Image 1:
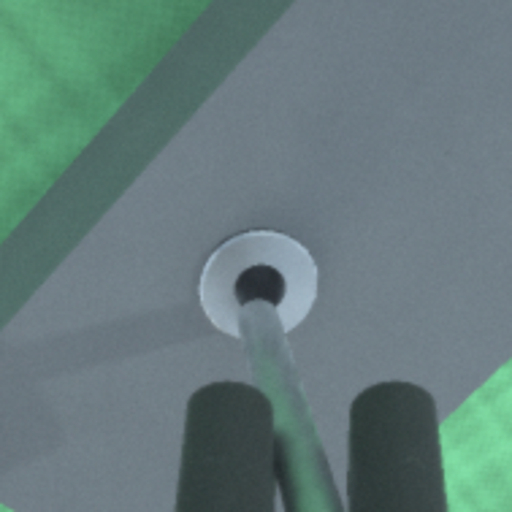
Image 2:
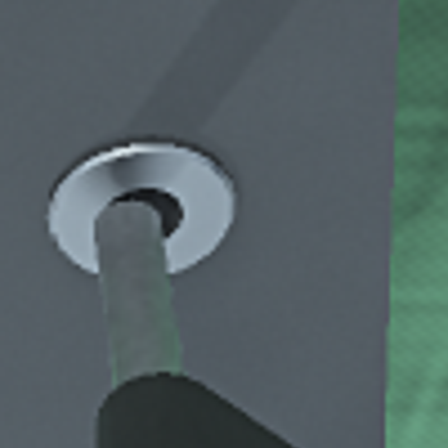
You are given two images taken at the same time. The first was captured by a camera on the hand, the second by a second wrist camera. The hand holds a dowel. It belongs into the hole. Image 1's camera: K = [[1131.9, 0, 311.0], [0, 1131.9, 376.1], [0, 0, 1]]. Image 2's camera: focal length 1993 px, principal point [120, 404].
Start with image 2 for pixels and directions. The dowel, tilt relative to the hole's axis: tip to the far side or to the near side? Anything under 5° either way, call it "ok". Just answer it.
ok
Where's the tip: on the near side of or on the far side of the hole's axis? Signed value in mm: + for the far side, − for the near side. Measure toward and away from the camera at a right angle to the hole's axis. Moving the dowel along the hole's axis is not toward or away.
-2.6
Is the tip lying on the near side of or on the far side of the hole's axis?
Near side
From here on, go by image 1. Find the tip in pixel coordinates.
[257, 319]
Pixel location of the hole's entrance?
[260, 288]
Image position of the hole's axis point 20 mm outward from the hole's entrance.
[282, 359]
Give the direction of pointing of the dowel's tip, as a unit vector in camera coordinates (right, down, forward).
[-0.17, -0.47, 0.87]
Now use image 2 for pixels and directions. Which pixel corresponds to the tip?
[126, 224]
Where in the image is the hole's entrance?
[142, 217]
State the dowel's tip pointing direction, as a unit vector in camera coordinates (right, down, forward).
[-0.10, -0.77, 0.63]
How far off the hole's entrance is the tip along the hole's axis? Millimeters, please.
3.1 mm
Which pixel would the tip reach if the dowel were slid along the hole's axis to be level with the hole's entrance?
[123, 197]
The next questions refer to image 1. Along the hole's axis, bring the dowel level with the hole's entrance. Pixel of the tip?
[254, 309]
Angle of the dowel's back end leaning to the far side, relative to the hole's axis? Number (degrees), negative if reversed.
0
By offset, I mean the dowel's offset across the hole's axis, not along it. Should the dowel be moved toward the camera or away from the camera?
toward the camera
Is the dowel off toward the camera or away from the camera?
away from the camera
